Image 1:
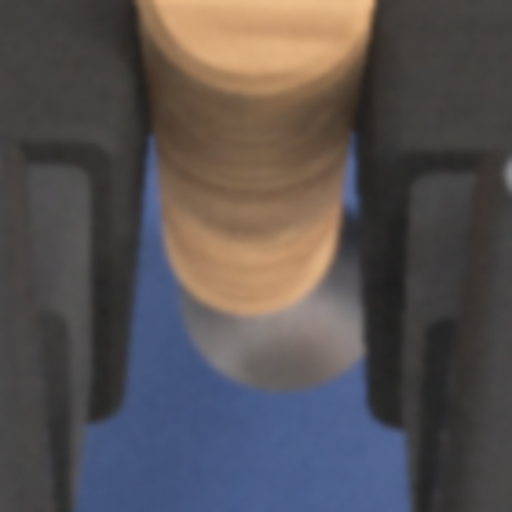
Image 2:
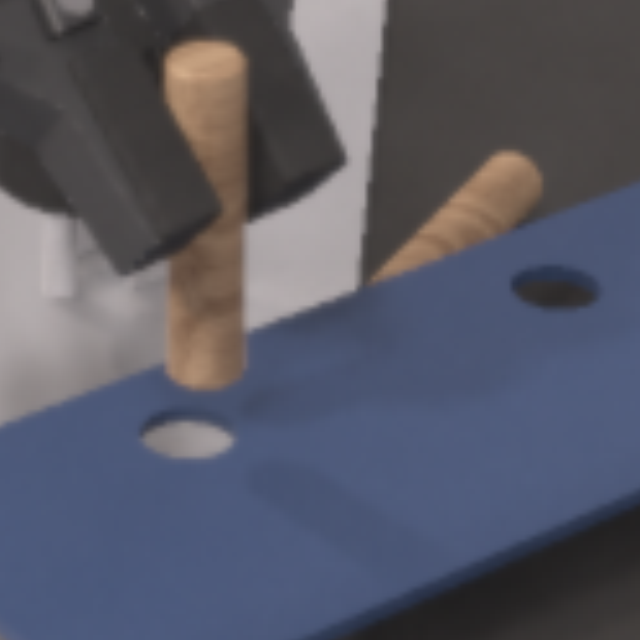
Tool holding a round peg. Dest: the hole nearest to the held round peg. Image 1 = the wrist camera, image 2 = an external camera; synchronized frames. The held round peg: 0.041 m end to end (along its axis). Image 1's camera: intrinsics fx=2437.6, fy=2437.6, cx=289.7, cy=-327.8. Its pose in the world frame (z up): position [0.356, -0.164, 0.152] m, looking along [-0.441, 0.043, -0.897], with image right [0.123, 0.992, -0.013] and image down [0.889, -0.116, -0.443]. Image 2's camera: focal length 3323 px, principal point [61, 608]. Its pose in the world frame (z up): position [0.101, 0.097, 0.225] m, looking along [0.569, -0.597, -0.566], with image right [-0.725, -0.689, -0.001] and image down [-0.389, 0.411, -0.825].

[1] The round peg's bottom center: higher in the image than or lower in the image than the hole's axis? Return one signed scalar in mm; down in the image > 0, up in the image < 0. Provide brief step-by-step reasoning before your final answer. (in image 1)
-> Bottom at [249, 229], hole at [282, 284]
Gap along the axis ≈ 8.3 mm
Pushed straight in, it lands at [253, 264]
Its miss has a component of 19.7 px up in the image
Scale that way ≈ 17.98 px/mm
Offset = 19.7 / 17.98 = 1.1 mm
Answer: -1.1
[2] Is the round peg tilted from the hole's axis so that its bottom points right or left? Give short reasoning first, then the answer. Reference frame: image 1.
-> Bottom at [249, 229]
30 mm back along its center line: [253, 60]
If it were straight, that would be at [229, 59]
The difference has a component of 24.3 px right
At about 23.81 px/mm, that's 24.3 / 23.81 = 1.0 mm
Its back end leans asin(1.0 / 30) = 2° that way, so its bottom points left
Answer: left
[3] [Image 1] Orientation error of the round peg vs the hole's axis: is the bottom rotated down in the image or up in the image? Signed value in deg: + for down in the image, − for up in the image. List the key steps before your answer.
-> Bottom at [249, 229]
30 mm back along its center line: [253, 60]
If it were straight, that would be at [229, 59]
The difference has a component of 0.6 px down in the image
At about 23.03 px/mm, that's 0.6 / 23.03 = 0.0 mm
Its back end leans asin(0.0 / 30) = 0° that way
Answer: 0
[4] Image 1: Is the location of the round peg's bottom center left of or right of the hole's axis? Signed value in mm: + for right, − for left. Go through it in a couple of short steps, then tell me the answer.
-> Bottom at [249, 229], hole at [282, 284]
Gap along the axis ≈ 8.3 mm
Pushed straight in, it lands at [253, 264]
Its miss has a component of 29.0 px left
Scale that way ≈ 17.87 px/mm
Offset = 29.0 / 17.87 = 1.6 mm
Answer: -1.6
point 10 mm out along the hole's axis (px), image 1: [279, 242]
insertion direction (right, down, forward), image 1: [0.01, 0.44, 0.90]
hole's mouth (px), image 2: [188, 432]
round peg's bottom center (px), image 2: [206, 372]
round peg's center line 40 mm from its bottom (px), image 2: [204, 67]
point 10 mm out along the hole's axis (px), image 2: [190, 360]
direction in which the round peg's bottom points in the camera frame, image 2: [0.03, 0.81, 0.58]
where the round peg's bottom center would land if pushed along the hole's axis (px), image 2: [204, 431]
